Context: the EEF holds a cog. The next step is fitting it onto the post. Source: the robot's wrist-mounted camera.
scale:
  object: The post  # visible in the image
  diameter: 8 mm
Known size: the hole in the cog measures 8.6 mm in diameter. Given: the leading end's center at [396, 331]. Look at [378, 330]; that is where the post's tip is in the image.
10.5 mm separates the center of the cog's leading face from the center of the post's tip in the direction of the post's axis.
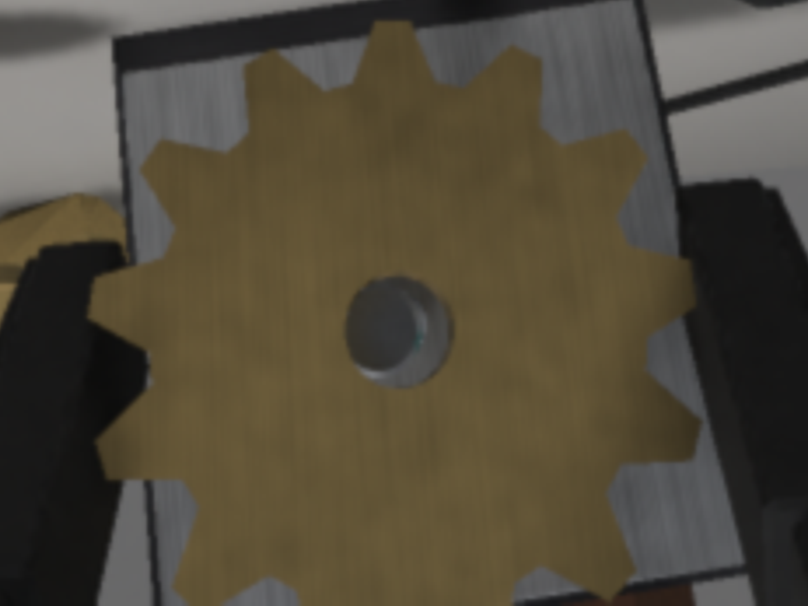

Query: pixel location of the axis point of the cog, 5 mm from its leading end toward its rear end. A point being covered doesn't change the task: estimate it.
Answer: [398, 329]
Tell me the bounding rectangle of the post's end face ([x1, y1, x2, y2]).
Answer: [340, 289, 416, 371]
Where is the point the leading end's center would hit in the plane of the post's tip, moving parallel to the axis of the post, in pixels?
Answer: [399, 329]
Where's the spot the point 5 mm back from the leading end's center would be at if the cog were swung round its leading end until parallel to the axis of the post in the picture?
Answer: [394, 332]
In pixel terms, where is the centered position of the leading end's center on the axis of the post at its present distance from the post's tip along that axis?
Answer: [373, 331]
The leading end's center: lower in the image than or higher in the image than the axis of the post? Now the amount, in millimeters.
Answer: 0.0 mm
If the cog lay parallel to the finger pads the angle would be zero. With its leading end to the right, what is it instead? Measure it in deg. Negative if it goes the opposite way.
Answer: -6.8
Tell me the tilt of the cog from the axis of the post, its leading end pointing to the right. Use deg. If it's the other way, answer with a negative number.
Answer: -3.5
